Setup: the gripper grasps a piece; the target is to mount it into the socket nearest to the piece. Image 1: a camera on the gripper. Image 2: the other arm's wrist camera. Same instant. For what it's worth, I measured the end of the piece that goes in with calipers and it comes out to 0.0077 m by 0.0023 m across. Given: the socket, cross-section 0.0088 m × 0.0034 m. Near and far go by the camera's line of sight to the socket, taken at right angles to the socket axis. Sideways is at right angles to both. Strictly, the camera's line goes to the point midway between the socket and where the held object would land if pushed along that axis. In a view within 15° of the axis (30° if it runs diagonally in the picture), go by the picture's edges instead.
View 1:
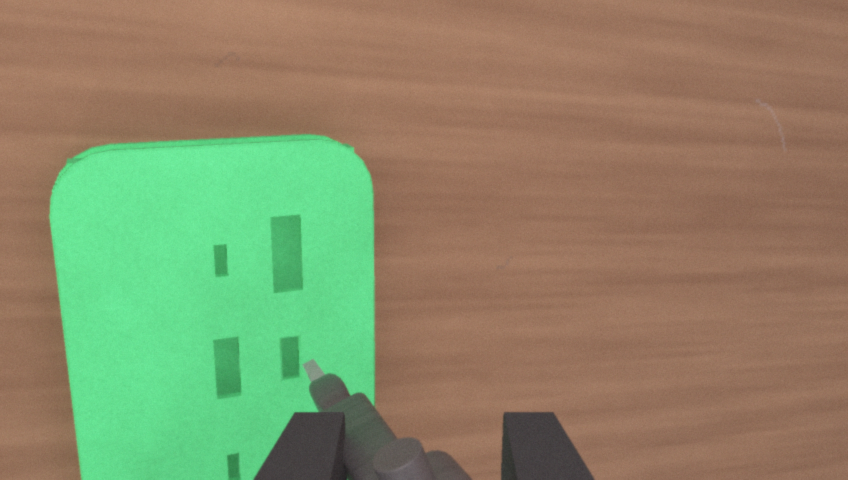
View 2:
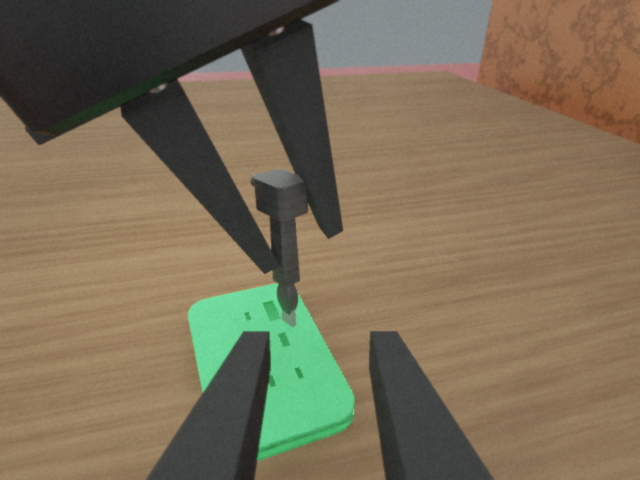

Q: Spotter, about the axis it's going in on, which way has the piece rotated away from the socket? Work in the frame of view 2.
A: Counterclockwise

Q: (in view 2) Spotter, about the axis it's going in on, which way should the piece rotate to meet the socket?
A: Clockwise

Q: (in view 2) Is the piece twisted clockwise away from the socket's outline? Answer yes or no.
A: No

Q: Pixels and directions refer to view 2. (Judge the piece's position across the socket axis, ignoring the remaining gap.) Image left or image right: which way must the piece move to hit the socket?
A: Image left

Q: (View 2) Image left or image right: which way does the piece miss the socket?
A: Image right

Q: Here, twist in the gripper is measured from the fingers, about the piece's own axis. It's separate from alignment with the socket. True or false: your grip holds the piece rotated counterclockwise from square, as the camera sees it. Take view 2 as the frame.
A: True

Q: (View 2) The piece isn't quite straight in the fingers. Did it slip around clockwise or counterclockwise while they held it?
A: It slipped around counterclockwise, 22.1 degrees.

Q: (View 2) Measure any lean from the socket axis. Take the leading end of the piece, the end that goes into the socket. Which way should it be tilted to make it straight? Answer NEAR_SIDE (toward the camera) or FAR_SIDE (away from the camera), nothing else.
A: FAR_SIDE

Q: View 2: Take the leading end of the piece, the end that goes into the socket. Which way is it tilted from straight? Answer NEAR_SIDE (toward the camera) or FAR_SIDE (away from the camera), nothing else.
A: NEAR_SIDE
